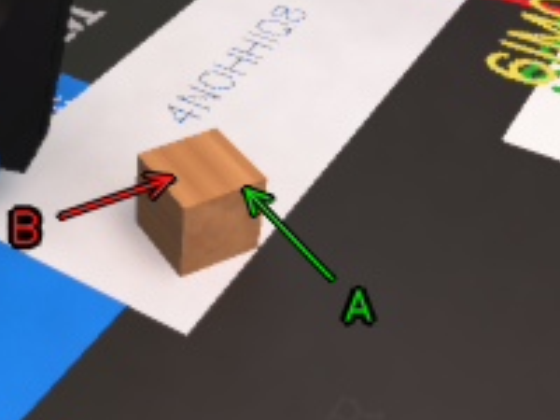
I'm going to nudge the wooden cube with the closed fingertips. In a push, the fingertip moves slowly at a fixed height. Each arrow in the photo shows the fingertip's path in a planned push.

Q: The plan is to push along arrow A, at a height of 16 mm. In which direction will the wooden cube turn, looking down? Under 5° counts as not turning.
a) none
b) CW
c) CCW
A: c
